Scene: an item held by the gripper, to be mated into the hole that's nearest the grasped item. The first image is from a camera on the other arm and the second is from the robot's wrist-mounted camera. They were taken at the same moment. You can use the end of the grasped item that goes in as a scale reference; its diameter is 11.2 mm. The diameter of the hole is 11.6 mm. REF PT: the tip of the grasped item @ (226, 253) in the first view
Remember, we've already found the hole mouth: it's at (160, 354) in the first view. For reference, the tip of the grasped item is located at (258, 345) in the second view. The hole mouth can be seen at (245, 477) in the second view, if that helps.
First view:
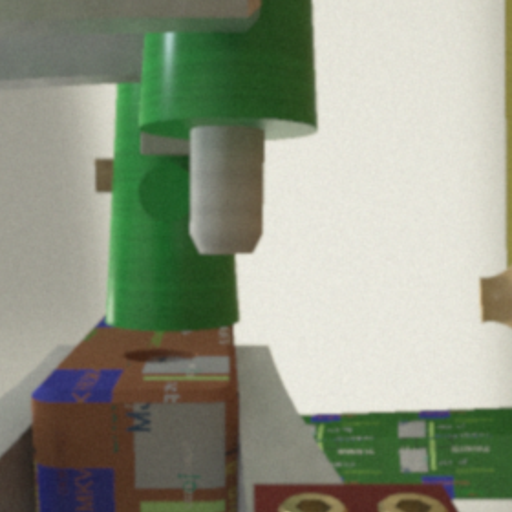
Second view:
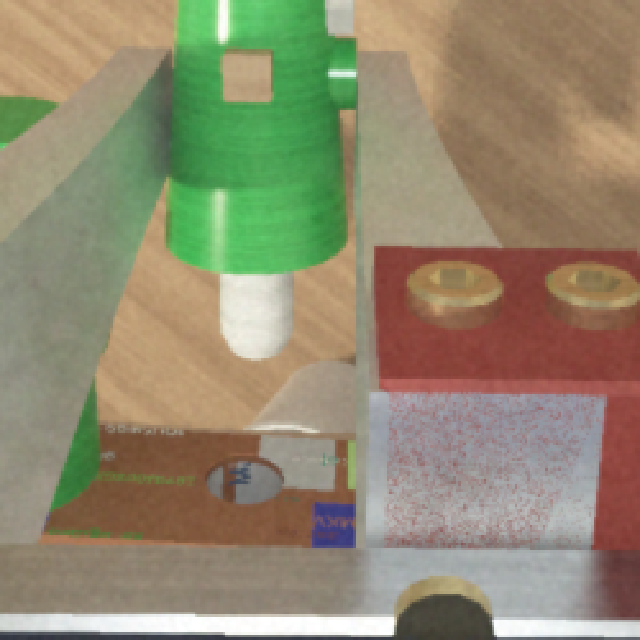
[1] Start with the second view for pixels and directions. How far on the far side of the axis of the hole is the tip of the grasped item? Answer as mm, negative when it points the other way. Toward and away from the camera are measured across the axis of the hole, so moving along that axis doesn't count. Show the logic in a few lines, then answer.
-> The second view: tip at (258, 345), hole at (245, 477)
The first view: tip at (226, 253), hole at (160, 354)
Let g be the gap along the axis, d the offset away from the second view's camera, and s the offset to the right in the second view
s ≈ 0.8 mm
In the second view it looks 19.2 mm out along the axis: 0.8 g + 0.6 d = 19.2
In the first view it looks 10.5 mm across the axis (right is positive): 1.0 d - 0.03 s = 10.5
Solving: g = 16.1 mm, d = 10.5 mm
Final answer: 10.5
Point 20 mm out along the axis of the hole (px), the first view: (158, 227)
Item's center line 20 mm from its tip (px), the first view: (228, 119)
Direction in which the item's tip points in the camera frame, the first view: [-0.01, 0.99, 0.16]
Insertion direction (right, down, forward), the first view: [0.00, 0.98, 0.22]
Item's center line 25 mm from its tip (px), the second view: (257, 193)
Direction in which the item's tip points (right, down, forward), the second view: [-0.02, 0.96, 0.29]
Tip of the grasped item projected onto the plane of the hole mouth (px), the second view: (252, 435)
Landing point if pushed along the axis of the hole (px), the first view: (226, 355)
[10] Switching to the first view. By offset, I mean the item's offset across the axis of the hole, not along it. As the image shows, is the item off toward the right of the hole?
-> Yes
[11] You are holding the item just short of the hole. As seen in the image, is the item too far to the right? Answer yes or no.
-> Yes
